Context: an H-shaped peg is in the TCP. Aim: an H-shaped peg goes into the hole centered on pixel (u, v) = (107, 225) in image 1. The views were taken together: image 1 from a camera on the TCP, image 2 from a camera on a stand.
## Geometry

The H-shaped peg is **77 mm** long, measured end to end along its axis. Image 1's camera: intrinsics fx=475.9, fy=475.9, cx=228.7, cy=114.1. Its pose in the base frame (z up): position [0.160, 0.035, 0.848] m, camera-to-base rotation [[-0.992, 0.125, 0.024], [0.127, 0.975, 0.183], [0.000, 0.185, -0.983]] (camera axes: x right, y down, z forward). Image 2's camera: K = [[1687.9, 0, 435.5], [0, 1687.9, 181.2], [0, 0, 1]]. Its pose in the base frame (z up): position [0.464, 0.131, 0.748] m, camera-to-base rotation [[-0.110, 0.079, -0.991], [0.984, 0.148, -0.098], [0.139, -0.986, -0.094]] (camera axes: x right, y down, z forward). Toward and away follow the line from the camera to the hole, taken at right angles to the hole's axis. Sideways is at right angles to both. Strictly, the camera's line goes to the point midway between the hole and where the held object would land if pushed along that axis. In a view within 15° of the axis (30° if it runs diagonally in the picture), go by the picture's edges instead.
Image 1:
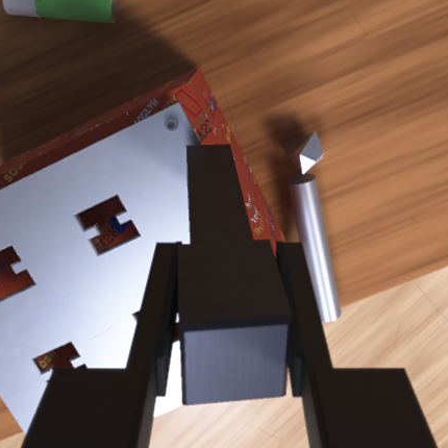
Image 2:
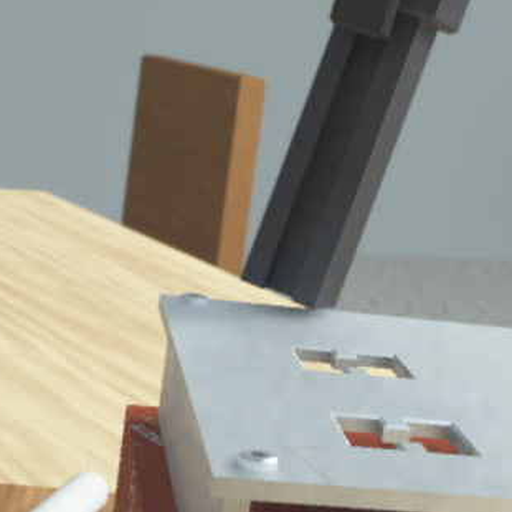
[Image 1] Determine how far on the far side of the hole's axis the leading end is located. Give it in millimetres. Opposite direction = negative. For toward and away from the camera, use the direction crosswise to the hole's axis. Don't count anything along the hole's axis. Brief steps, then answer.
Image 1: leading end at (208, 164), hole at (107, 225)
Image 2: leading end at (288, 293), hole at (351, 361)
Let g be the gap along the axis, d the offset away from image 1's camera, and s the offset to the right in image 1
s ≈ 23.1 mm
In image 1 it looks -32.2 mm out along the axis: 0.46 g + 0.88 d - 0.13 s = -32.2
In image 2 it looks 10.3 mm out along the axis: 0.98 g - 0.13 d + 0.16 s = 10.3
Solving: g = 2.2 mm, d = -34.3 mm
Answer: -34.3

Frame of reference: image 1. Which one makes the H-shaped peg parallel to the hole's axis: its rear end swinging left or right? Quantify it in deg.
10° left

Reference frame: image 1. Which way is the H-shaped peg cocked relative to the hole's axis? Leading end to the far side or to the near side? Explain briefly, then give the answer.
Leading end at (208, 164)
50 mm back along its center line: (222, 265)
If it were straight, that would be at (198, 228)
The difference has a component of 28.8 px to the far side
At about 4.11 px/mm, that's 28.8 / 4.11 = 7.0 mm
Its rear end leans asin(7.0 / 50) = 8° that way, so its leading end points to the near side
Answer: near side

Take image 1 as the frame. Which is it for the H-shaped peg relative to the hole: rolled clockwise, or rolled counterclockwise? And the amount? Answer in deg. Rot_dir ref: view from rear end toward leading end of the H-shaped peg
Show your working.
Across its leading end, its midline runs from (186, 165) to (229, 163)
Matched to the hole, that would run from (189, 173) to (227, 155)
So it's rolled about 26° clockwise
Answer: 26° clockwise
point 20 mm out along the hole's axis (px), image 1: (90, 253)
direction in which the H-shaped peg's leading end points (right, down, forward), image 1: [-0.10, -0.37, 0.92]
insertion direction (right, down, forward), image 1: [0.00, -0.18, 0.98]
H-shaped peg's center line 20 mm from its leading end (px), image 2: (327, 188)
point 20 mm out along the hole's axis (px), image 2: (368, 233)
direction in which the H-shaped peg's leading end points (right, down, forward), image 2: [-0.35, 0.94, 0.03]
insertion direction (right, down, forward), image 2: [-0.14, 0.99, 0.09]
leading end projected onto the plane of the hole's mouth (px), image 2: (286, 306)
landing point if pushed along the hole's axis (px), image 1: (208, 162)

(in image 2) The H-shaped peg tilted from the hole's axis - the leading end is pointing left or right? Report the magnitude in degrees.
13° left

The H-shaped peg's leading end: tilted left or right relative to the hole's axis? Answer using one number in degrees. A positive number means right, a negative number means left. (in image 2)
-13
